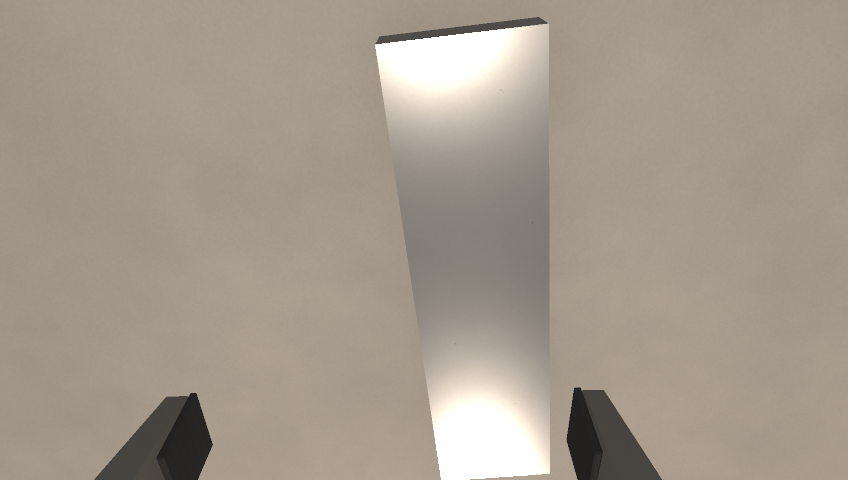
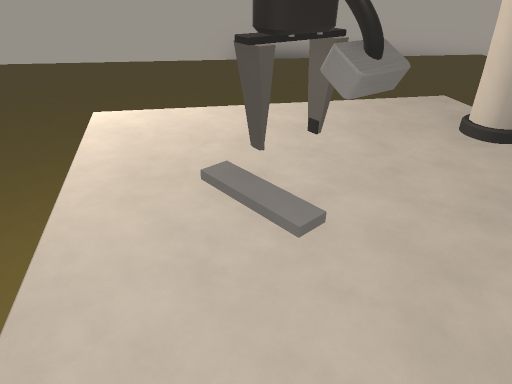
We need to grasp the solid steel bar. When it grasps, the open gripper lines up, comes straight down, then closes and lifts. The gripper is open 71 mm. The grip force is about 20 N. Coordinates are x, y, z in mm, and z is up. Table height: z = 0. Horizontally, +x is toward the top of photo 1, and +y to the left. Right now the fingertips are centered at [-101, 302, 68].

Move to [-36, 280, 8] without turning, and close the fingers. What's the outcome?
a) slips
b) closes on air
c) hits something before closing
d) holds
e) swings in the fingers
e

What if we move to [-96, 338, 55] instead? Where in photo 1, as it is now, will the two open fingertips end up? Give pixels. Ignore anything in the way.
[55, 356] and [386, 351]

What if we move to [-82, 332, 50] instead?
[71, 286] and [412, 279]

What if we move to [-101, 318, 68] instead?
[121, 418] and [484, 413]

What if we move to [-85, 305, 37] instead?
[229, 265] and [534, 259]

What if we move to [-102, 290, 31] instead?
[306, 308] and [582, 303]

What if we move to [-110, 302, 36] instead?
[258, 346] and [535, 341]
